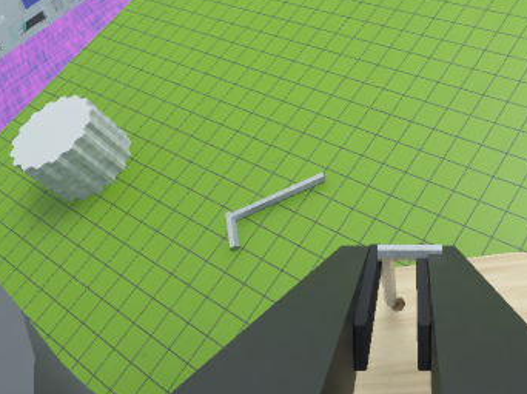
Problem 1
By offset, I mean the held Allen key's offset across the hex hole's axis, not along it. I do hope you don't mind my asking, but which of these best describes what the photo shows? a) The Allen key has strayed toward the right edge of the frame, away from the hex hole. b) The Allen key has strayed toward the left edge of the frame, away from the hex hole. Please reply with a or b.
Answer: b
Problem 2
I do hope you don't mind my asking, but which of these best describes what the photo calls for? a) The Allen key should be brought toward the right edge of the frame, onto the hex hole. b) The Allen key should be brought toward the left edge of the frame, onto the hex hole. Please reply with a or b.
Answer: a
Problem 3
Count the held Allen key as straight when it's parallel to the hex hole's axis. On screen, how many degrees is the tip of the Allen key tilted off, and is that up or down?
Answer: 5°, up
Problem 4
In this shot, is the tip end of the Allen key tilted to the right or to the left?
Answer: It's tilted to the left.
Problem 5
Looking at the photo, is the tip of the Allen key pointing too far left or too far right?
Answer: It's pointing too far left.
